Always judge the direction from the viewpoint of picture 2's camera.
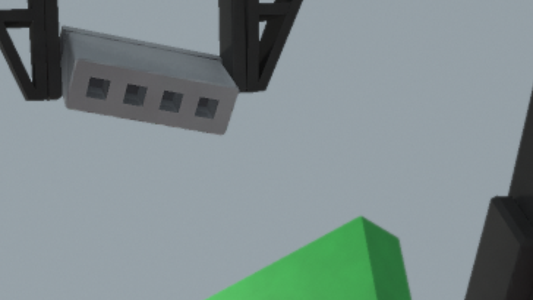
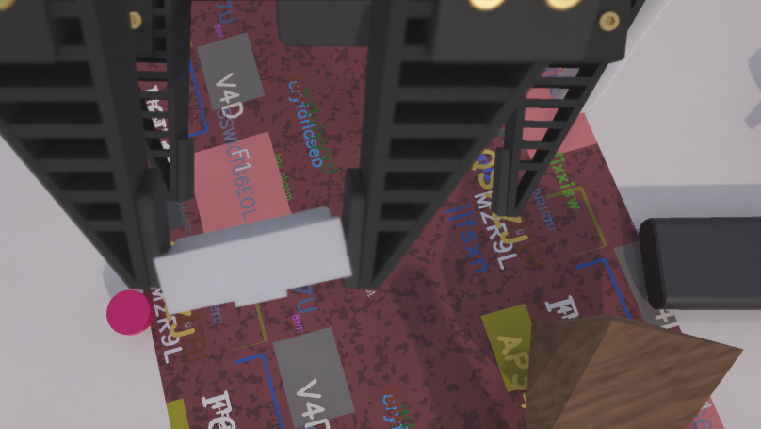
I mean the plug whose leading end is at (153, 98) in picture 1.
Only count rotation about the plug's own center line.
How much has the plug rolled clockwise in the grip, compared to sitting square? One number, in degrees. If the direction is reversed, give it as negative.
-13
